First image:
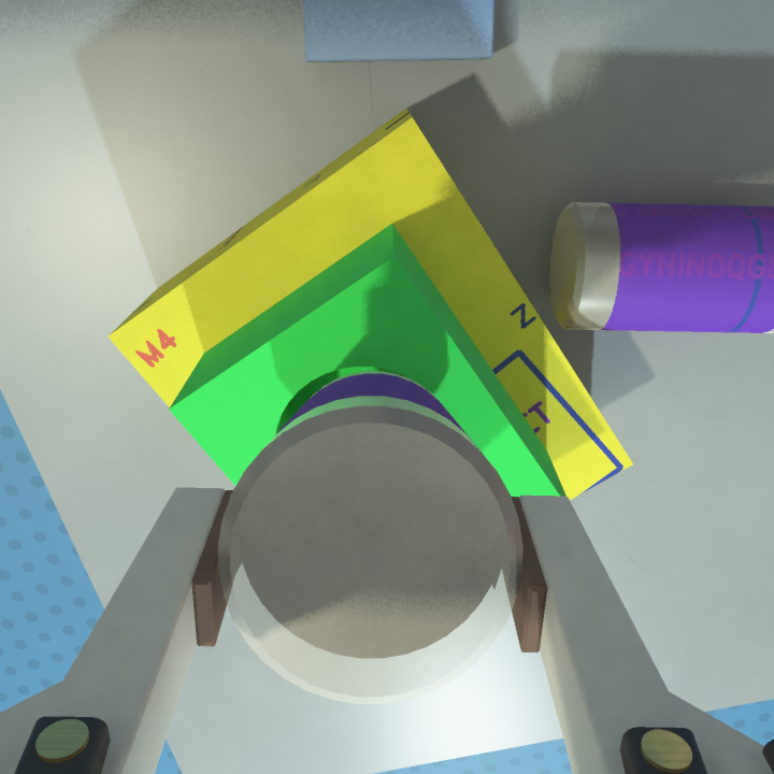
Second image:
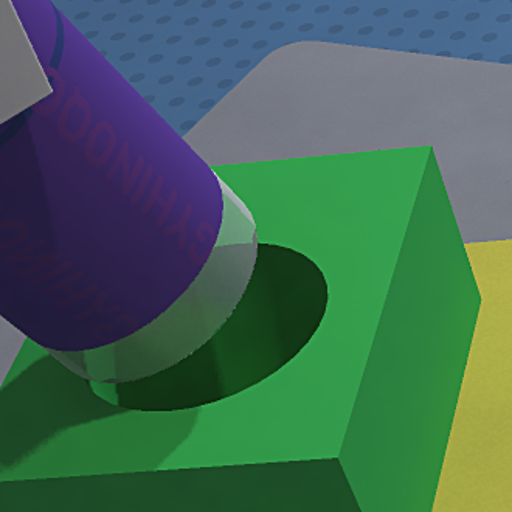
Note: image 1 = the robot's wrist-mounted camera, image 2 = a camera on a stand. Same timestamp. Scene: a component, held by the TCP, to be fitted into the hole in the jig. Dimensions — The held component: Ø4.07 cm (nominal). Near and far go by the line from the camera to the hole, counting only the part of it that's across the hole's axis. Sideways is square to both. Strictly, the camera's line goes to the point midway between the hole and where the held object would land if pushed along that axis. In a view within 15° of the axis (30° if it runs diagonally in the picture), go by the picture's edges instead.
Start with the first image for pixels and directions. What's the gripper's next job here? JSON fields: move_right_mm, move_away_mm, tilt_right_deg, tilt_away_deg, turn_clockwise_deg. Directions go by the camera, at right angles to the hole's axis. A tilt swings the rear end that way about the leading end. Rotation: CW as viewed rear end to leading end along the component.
{"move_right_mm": -2.4, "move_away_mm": 3.4, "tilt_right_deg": 0, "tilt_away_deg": 18, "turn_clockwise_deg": 0}

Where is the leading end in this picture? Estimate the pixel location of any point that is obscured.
(373, 455)

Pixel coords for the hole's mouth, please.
(363, 449)

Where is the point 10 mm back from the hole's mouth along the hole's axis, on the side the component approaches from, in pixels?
(362, 468)

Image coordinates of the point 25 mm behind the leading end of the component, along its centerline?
(372, 476)

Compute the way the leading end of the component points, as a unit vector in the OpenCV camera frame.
[-0.01, -0.08, 1.00]

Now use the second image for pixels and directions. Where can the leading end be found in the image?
(160, 287)

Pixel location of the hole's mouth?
(204, 322)

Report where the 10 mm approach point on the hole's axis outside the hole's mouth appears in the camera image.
(184, 280)

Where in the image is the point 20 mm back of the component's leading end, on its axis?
(88, 221)

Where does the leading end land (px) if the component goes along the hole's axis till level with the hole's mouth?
(181, 329)

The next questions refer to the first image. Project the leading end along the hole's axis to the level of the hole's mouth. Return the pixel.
(373, 437)

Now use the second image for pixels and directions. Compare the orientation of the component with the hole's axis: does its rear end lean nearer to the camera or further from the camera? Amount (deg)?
7 degrees nearer

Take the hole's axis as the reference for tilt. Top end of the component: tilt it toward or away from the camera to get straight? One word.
away
